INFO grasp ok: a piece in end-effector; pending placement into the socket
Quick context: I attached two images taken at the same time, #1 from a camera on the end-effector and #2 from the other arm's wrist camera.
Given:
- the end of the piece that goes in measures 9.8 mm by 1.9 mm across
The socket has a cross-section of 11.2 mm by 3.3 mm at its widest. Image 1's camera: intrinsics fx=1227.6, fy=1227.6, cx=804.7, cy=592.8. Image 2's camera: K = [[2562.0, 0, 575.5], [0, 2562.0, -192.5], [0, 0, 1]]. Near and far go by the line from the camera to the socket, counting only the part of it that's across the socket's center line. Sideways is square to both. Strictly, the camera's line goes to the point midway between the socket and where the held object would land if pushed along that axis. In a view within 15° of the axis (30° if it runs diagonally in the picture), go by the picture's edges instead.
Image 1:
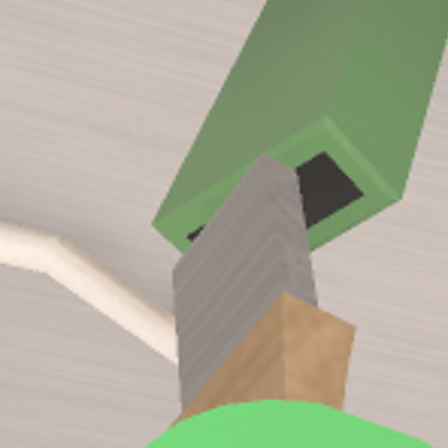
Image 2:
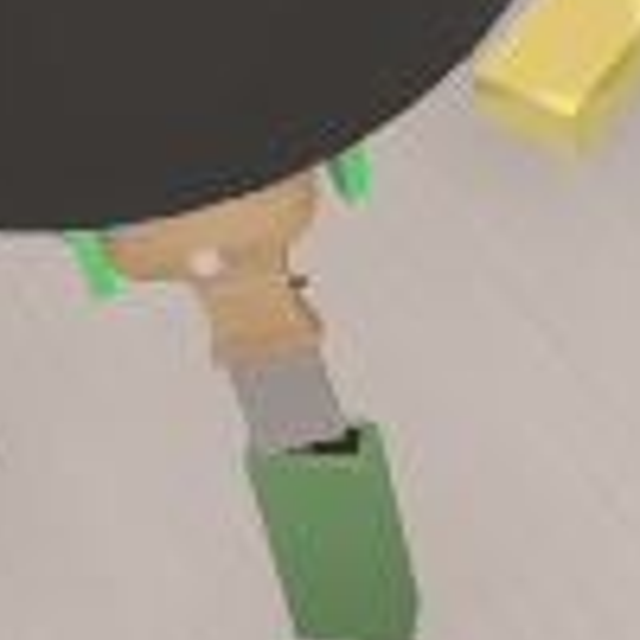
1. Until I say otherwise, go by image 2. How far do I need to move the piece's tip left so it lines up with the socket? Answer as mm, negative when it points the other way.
-0.9
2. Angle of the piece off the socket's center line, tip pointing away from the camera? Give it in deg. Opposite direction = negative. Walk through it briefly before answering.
Tip at [302, 440]
30 mm back along its center line: [224, 228]
If it were straight, that would be at [258, 276]
The difference has a component of 62.8 px away from the camera
At about 7.61 px/mm, that's 62.8 / 7.61 = 8.3 mm
Its rear end leans asin(8.3 / 30) = 16° that way, so its tip points toward the camera
Answer: -16
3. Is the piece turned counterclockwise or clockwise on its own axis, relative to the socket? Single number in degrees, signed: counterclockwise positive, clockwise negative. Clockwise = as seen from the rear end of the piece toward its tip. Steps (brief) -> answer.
Across its tip, its midline runs from [261, 449] to [343, 430]
Matched to the socket, that would run from [262, 442] to [342, 437]
So it's rolled about 13° counterclockwise
Answer: 13
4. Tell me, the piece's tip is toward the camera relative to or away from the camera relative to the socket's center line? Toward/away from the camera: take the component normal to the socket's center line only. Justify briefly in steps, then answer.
Image 2: tip at [302, 440], socket at [310, 439]
Image 1: tip at [232, 218], socket at [274, 215]
Let g be the gap along the axis, d the offset away from image 2's camera, and s the offset to the right in image 2
s ≈ -0.9 mm
In image 2 it looks 0.2 mm out along the axis: 0.57 g + 0.82 d = 0.2
In image 1 it looks -1.9 mm across the axis (right is positive): 1.0 d - 0.07 s = -1.9
Solving: g = 3.2 mm, d = -2.0 mm
Answer: toward
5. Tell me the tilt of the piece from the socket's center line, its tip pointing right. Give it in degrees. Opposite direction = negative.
4
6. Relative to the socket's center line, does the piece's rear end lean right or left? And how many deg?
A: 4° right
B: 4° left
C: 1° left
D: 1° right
B
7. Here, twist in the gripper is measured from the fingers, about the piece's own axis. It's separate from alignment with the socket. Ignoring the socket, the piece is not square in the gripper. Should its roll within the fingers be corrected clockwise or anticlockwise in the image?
Anticlockwise
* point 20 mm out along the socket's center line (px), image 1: [185, 437]
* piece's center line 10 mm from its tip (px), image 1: [245, 335]
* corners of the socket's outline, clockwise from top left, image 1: [185, 236], [324, 150], [365, 194], [228, 275]
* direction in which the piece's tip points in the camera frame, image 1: [-0.32, -0.79, 0.53]
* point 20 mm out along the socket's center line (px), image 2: [282, 334]
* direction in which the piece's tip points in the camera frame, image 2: [0.22, 0.86, 0.47]
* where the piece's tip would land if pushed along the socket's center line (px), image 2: [306, 456]
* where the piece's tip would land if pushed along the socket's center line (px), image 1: [246, 187]
